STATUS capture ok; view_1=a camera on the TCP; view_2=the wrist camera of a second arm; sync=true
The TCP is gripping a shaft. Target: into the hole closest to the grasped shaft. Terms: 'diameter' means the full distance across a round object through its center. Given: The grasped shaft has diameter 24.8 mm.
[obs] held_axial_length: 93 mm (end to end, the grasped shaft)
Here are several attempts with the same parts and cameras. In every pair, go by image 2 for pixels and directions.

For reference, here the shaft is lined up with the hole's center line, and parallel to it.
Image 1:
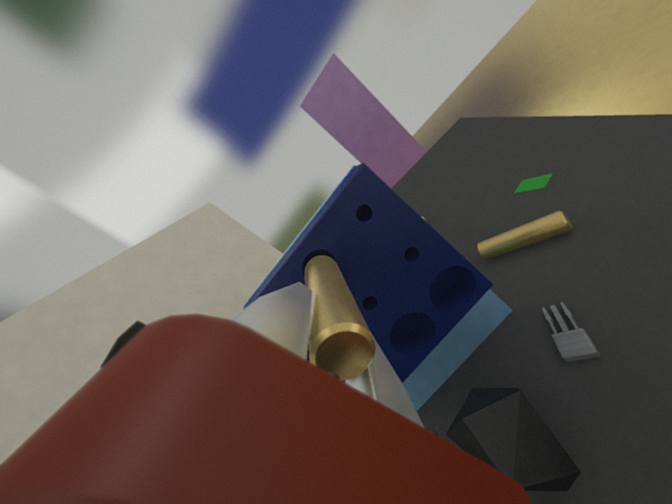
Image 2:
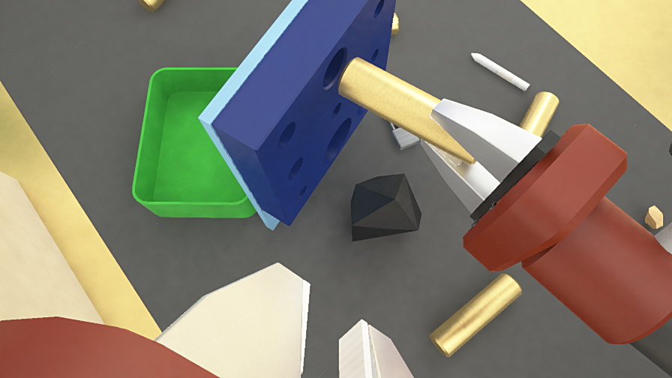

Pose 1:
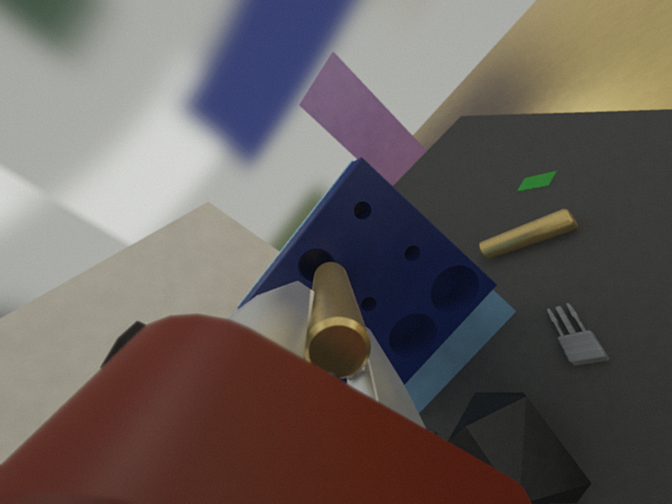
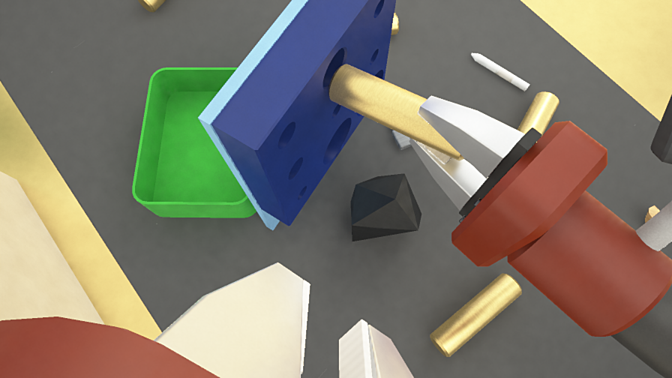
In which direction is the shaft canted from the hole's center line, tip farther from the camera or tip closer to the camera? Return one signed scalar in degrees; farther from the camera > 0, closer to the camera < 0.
+6
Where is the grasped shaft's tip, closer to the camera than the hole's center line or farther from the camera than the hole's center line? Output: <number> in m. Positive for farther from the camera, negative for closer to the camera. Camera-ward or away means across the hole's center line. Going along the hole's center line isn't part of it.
+0.011
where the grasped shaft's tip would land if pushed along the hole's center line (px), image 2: (335, 80)
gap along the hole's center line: 0.001 m

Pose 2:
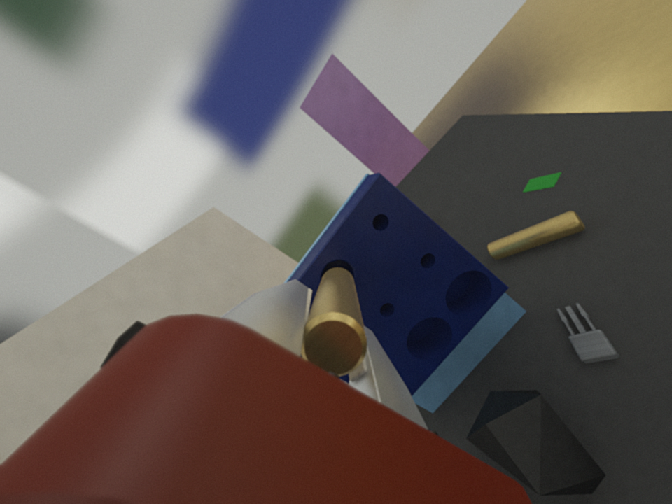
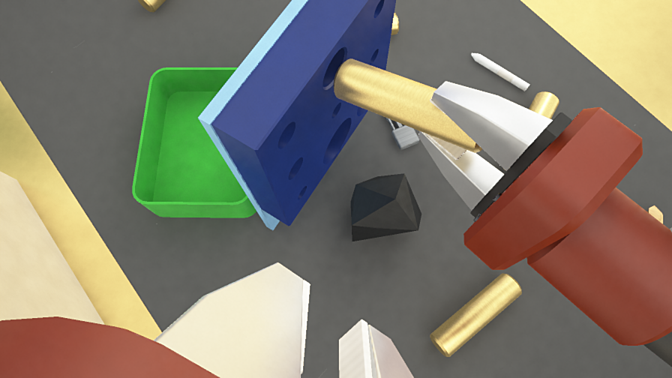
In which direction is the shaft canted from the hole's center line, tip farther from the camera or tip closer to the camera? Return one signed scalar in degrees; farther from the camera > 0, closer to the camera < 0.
+11
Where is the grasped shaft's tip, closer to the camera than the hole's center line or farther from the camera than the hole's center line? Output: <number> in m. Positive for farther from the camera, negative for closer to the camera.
-0.001
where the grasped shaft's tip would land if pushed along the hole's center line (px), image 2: (332, 72)
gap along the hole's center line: 0.007 m

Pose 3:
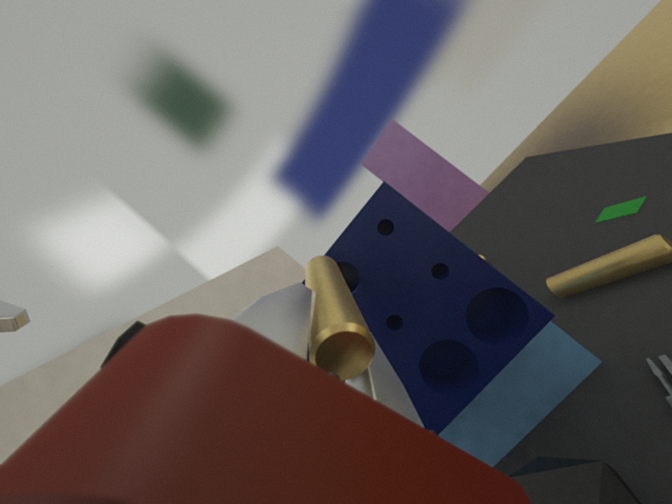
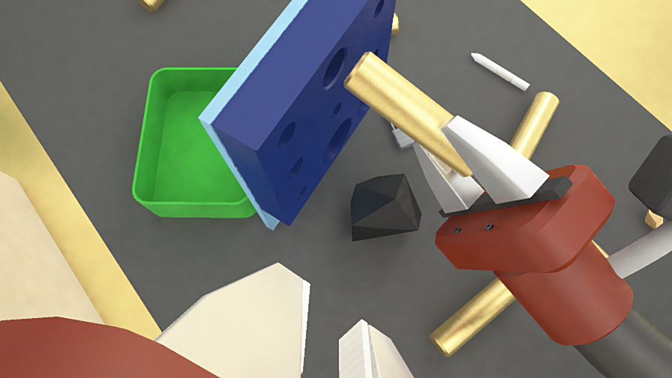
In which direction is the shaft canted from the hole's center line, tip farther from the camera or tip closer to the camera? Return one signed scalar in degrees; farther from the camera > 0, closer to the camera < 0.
-17
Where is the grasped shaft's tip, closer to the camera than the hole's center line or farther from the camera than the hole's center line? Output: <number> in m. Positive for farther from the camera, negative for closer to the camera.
-0.016
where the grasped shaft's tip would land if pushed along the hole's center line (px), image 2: (332, 55)
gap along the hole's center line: 0.015 m

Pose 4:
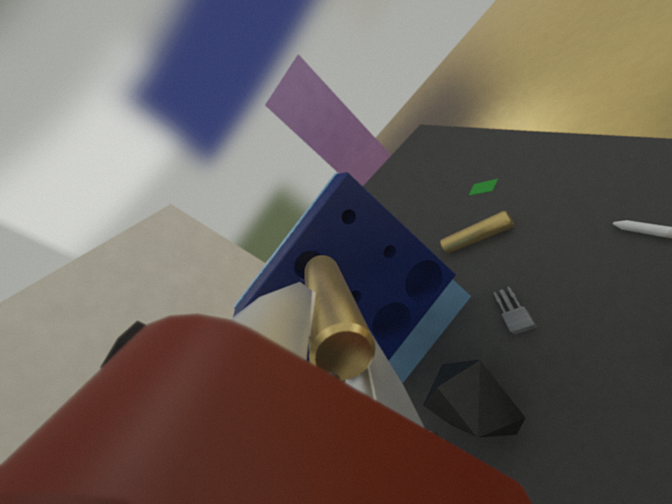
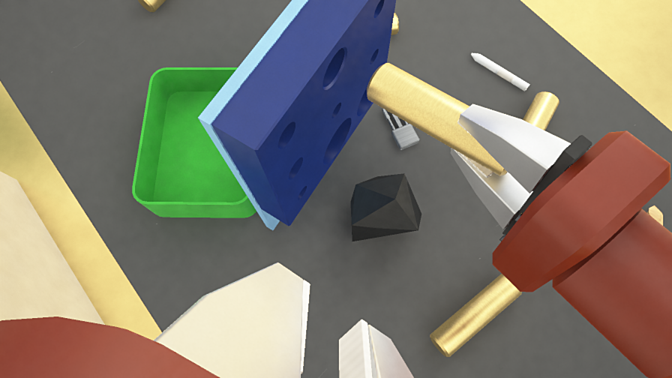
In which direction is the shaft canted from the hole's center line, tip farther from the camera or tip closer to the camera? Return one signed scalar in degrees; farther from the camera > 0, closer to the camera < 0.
+8
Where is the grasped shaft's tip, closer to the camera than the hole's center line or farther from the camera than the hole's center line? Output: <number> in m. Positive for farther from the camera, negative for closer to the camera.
+0.002
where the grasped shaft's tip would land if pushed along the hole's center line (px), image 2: (340, 61)
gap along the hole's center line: 0.026 m
